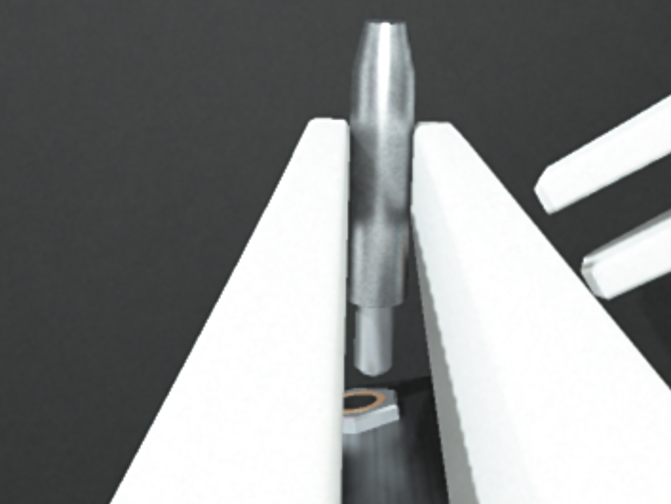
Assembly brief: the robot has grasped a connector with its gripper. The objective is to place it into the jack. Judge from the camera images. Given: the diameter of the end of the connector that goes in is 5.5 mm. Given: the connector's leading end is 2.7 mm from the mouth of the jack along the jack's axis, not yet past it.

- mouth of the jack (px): [354, 402]
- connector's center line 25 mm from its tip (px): [379, 199]
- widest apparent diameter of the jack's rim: 45 px
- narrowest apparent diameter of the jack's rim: 15 px
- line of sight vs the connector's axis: 64.6°
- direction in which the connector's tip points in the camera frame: [-0.04, 0.99, 0.11]
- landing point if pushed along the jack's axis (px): [375, 387]
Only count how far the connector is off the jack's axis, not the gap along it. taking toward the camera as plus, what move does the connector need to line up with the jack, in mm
+4.9 mm
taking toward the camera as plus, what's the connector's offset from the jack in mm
-4.9 mm
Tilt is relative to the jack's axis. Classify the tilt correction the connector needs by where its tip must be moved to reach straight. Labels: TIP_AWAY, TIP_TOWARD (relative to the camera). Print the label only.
TIP_TOWARD
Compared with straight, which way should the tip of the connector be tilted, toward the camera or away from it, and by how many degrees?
Toward the camera, 9.6°
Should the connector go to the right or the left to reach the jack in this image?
The left
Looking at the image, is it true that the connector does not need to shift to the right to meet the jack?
Yes
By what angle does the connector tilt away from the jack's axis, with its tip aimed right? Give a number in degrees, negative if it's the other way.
-8.2
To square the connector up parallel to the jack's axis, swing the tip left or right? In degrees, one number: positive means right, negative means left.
8.2
